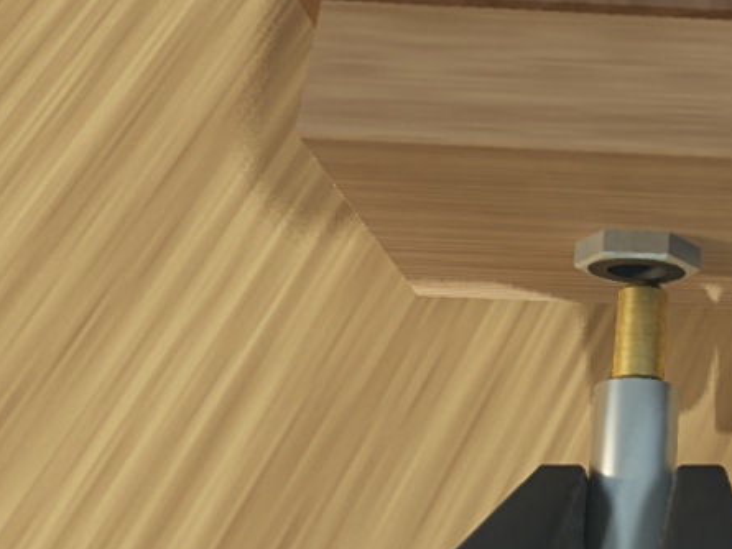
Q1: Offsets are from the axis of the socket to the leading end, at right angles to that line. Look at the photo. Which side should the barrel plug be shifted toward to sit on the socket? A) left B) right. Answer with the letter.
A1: A

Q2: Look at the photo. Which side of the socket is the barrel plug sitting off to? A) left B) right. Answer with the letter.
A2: B

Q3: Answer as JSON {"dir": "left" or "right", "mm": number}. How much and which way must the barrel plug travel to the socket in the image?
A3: {"dir": "left", "mm": 1}

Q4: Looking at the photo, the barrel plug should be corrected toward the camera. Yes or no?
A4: Yes

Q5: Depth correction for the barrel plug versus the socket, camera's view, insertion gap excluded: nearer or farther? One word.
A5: nearer

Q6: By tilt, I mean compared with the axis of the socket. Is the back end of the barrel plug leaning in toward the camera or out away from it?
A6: toward
